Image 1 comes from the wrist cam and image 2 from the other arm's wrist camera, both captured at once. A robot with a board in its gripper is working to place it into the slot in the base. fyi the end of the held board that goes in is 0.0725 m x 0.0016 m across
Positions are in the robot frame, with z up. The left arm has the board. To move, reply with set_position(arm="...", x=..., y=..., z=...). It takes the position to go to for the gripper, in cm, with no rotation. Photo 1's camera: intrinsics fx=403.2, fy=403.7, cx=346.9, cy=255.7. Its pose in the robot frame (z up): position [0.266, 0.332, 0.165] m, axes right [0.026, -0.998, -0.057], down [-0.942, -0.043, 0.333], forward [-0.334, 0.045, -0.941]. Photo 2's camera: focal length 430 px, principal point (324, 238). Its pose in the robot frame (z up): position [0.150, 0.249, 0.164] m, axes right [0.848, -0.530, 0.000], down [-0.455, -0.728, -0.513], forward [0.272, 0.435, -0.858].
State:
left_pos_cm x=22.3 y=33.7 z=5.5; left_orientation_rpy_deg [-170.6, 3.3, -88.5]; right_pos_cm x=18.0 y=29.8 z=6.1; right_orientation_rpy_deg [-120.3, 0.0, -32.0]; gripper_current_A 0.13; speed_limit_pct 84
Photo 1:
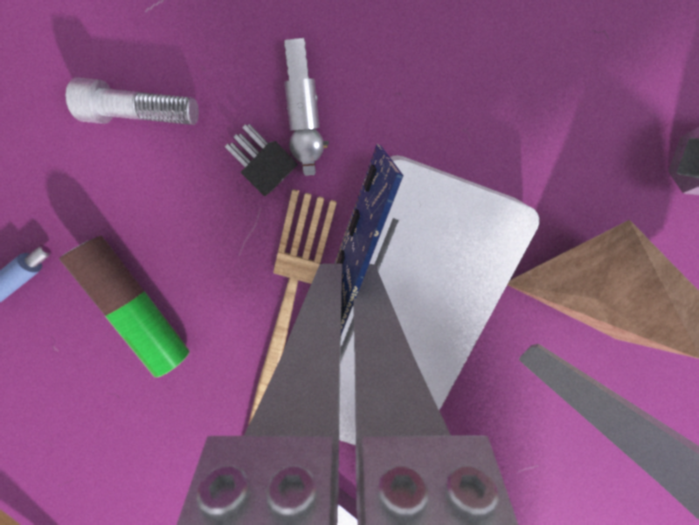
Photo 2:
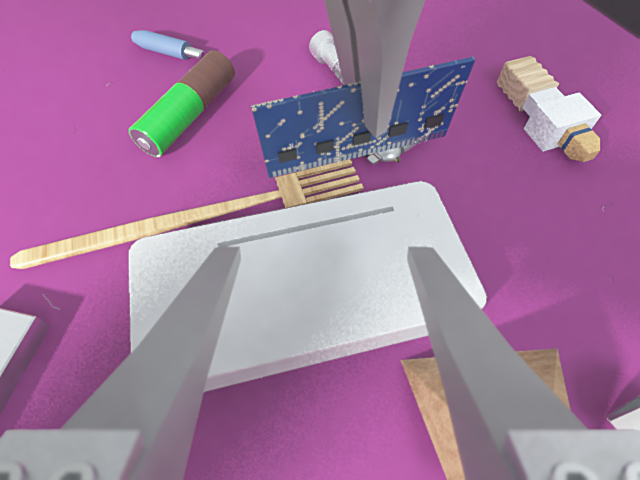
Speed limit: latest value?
84%
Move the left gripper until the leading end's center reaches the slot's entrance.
set_position(arm="left", x=19.5, y=32.9, z=3.7)
